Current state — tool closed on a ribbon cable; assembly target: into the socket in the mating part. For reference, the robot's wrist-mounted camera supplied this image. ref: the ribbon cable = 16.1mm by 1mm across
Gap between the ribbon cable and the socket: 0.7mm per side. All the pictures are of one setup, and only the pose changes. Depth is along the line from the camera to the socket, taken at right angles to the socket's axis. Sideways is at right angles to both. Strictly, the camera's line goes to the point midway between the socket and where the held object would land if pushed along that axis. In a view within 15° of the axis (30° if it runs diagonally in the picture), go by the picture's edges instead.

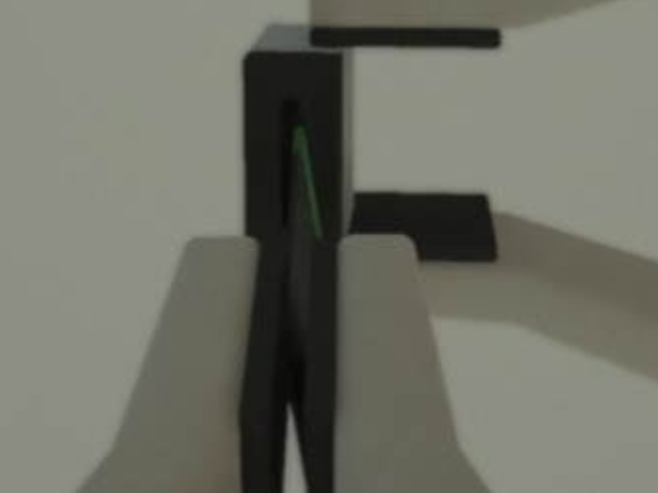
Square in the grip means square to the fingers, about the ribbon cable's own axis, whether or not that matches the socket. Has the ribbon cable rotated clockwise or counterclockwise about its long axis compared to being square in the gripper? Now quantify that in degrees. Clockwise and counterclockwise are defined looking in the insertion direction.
Counterclockwise, 8°
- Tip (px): (309, 169)
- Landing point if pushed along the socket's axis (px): (311, 165)

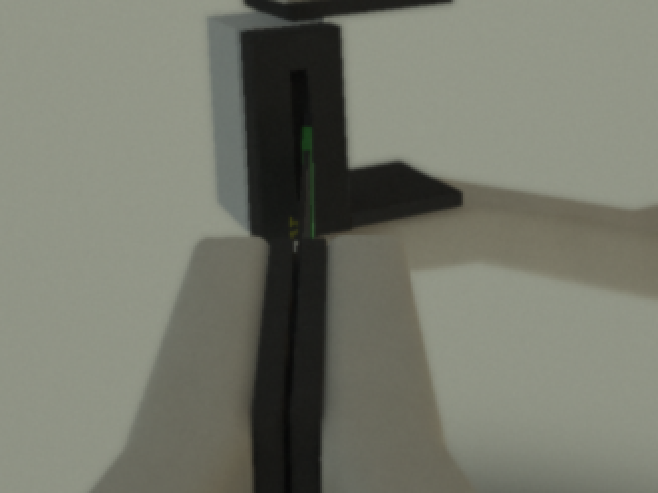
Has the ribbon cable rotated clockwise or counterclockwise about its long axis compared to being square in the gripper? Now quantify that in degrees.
0°
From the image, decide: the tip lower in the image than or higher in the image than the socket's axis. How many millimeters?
Lower, 4 mm
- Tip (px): (309, 169)
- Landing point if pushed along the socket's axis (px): (304, 166)

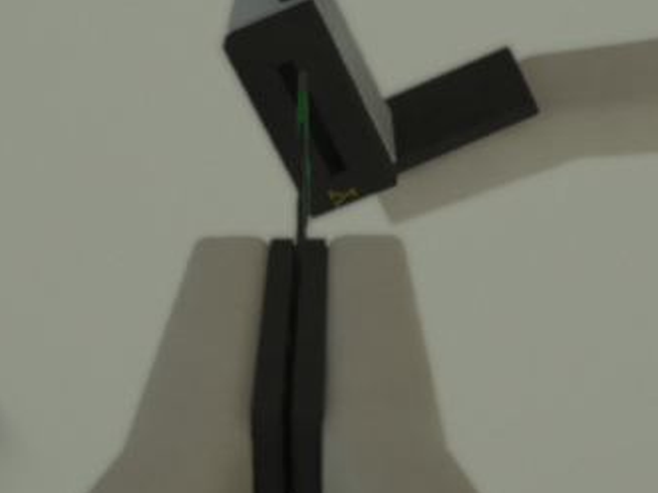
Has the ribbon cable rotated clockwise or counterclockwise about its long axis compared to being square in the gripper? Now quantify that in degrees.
0°
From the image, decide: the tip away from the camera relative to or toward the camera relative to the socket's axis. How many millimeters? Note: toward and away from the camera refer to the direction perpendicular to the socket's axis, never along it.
Toward, 2 mm
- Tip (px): (304, 122)
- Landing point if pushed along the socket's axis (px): (305, 108)

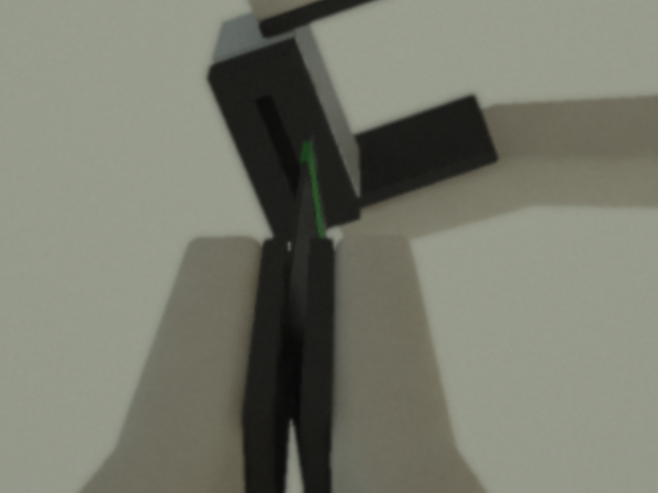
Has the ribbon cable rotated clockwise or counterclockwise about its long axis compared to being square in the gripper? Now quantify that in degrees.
Counterclockwise, 7°
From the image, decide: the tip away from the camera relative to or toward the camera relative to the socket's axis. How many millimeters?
Toward, 1 mm
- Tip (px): (316, 187)
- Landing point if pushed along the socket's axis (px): (318, 148)
